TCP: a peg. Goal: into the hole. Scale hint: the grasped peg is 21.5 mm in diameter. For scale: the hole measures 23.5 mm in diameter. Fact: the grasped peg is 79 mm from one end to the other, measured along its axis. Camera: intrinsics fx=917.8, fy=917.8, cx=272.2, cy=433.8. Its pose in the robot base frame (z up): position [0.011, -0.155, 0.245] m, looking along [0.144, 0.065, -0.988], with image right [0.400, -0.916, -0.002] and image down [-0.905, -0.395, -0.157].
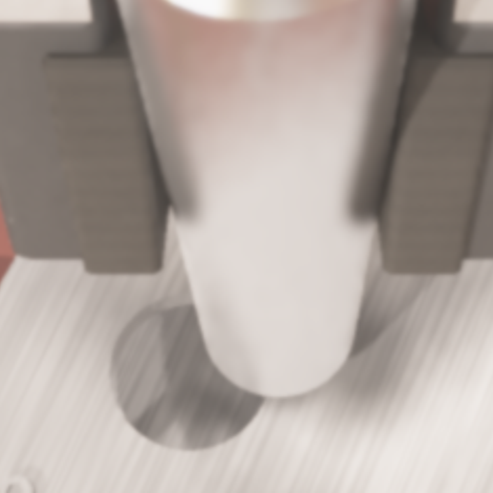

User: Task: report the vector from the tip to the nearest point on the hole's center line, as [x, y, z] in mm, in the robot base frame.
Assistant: [-10.3, 9.5, 0.0]

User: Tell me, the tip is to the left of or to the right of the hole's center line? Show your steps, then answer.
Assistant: Tip at [278, 329], hole at [190, 370]
Gap along the axis ≈ 1.9 mm
Pushed straight in, it lands at [278, 332]
Its miss has a component of 88.4 px to the right
Scale that way ≈ 6.88 px/mm
Offset = 88.4 / 6.88 = 12.8 mm
=> Right

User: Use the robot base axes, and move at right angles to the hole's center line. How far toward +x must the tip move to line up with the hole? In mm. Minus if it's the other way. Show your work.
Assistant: Move to the right ≈ -12.9 mm, along [0.40, -0.92, 0.00]
Move toward the bottom of the picture ≈ 5.7 mm, along [-0.92, -0.40, 0.00]
x: -12.9 × 0.4 + 5.7 × -0.92 = -10.4 mm
=> -10.4

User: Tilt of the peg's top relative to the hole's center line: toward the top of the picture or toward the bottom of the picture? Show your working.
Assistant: Tip at [278, 329]
50 mm back along its center line: [272, 127]
If it were straight, that would be at [281, 179]
The difference has a component of 52.5 px toward the top of the picture
At about 10.37 px/mm, that's 52.5 / 10.37 = 5.1 mm
Its top leans asin(5.1 / 50) = 6° that way, so its tip points toward the bottom of the picture
=> Up

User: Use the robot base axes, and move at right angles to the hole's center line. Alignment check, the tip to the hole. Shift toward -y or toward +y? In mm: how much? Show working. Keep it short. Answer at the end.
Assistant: Move to the right ≈ -12.9 mm, along [0.40, -0.92, 0.00]
Move toward the bottom of the picture ≈ 5.7 mm, along [-0.92, -0.40, 0.00]
y: -12.9 × -0.92 + 5.7 × -0.4 = 9.6 mm
=> 9.6 mm +y

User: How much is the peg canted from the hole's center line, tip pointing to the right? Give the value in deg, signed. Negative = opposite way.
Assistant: +1

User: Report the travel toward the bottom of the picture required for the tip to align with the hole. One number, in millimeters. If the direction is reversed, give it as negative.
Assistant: +5.7

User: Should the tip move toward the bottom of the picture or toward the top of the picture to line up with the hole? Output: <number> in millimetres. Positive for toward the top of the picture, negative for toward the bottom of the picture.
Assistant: -5.7
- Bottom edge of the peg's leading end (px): [278, 387]
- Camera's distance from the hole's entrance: 13.4 cm
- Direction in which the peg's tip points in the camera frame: [0.02, 0.26, 0.97]
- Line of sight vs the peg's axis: 21°
